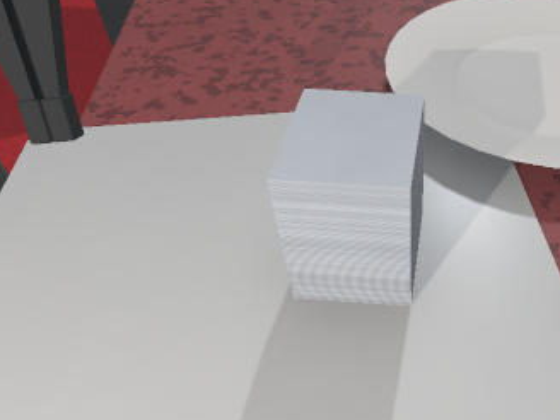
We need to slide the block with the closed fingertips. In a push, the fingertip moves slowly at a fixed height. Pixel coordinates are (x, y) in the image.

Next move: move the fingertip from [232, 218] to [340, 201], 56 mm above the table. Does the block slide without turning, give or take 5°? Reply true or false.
false
